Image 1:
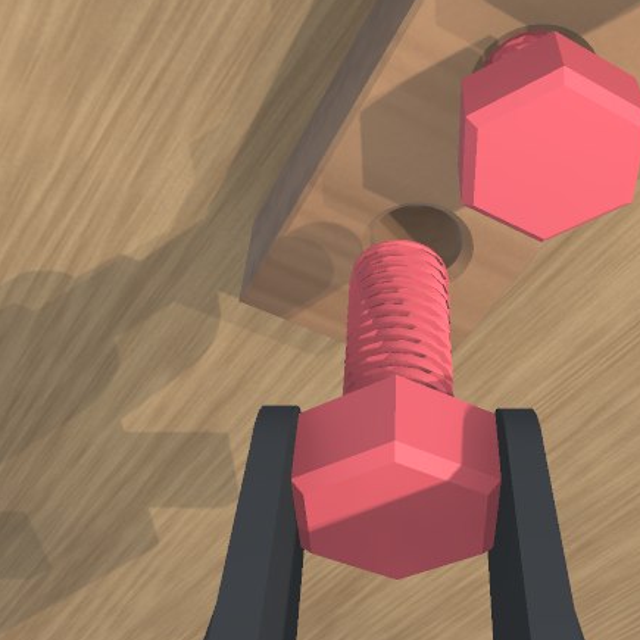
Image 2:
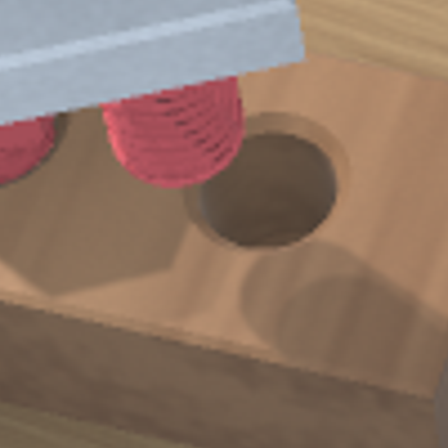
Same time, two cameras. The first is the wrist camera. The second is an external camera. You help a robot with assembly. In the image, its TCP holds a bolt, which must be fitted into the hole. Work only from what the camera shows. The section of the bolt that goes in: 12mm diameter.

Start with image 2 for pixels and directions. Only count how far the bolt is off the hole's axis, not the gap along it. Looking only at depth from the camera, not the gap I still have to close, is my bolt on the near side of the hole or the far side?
It's on the near side.

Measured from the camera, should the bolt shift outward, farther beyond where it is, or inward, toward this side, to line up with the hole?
Outward

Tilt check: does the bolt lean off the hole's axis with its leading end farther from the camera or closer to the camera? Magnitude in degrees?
farther, 1 degree

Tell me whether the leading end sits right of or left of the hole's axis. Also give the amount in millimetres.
left, 6.8 mm

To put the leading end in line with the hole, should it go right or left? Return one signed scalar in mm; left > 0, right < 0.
-6.8
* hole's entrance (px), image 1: (416, 249)
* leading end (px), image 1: (399, 275)
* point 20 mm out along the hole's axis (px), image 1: (419, 352)
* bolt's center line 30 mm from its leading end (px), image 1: (396, 476)
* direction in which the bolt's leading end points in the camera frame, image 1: [0.01, -0.69, 0.72]
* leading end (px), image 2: (179, 134)
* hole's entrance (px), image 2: (267, 181)
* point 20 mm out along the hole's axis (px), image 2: (241, 54)
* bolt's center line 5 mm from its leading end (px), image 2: (171, 102)
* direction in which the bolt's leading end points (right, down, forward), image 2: [0.02, 0.64, 0.77]
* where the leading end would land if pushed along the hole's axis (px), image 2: (198, 219)
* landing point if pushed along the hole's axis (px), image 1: (398, 208)

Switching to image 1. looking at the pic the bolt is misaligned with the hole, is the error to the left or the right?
to the left
